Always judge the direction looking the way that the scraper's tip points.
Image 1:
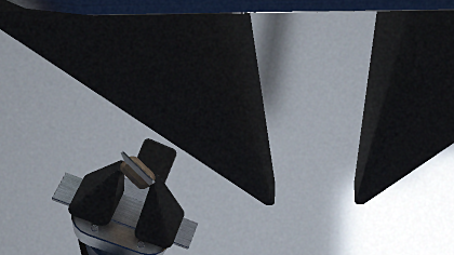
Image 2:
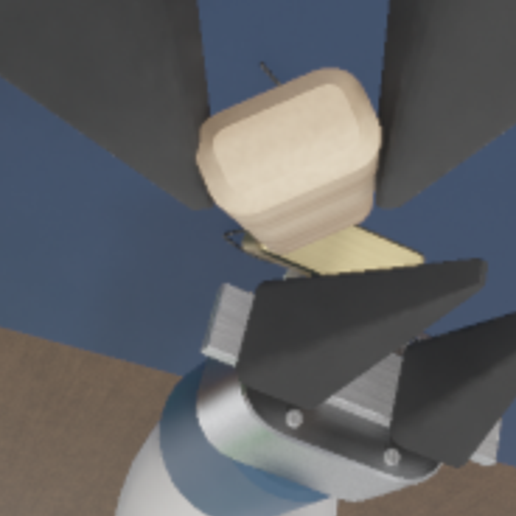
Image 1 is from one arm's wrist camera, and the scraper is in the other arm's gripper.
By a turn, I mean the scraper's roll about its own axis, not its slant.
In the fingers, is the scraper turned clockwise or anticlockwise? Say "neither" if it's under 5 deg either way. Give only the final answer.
Anticlockwise
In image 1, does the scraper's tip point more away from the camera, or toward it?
Toward
